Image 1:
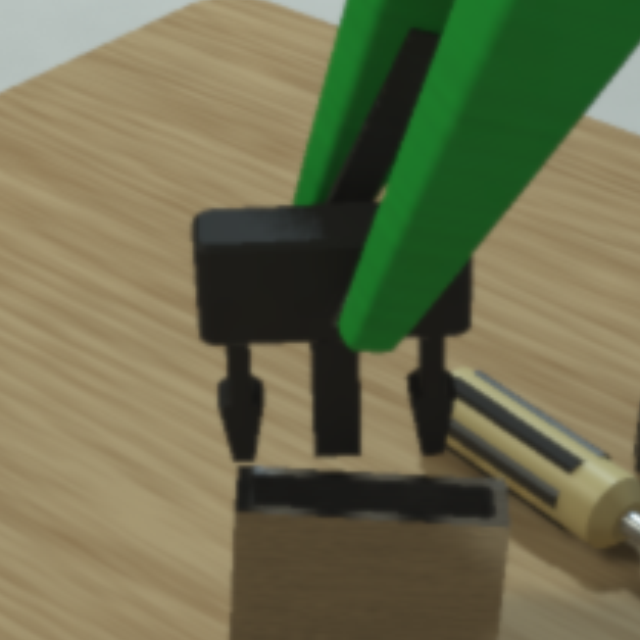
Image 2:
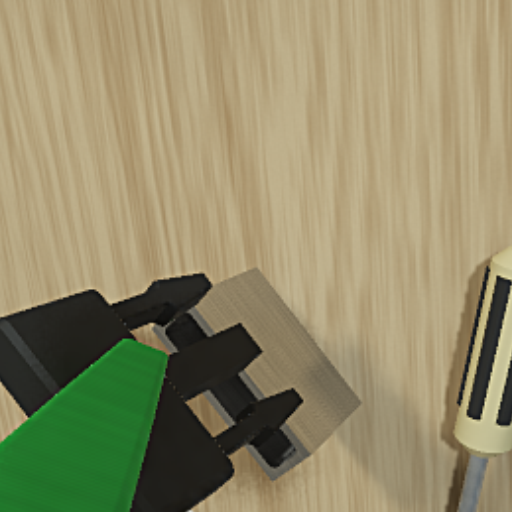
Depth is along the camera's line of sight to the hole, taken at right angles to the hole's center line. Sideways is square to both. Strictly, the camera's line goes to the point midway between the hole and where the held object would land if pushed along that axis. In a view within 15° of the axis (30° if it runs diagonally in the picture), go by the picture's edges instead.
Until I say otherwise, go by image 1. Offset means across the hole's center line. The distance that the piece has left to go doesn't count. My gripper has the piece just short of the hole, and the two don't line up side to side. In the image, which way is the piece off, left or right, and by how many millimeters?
Left, 5.7 mm
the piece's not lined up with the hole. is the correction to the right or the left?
to the right
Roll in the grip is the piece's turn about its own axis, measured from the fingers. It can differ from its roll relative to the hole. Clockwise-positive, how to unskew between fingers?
-18°
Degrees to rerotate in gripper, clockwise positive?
-18°
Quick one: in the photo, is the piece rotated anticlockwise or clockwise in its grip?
It's rotated clockwise in its grip.
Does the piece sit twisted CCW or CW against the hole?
It sits twisted 3° CCW.
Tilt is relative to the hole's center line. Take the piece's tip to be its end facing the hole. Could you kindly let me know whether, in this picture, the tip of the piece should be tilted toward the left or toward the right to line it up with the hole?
The tip should be tilted toward the left.
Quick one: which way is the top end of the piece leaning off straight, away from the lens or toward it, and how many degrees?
Toward the lens, 8°
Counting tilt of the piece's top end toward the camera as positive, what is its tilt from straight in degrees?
8°
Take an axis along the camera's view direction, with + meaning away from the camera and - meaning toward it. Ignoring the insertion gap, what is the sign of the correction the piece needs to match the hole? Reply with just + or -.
-
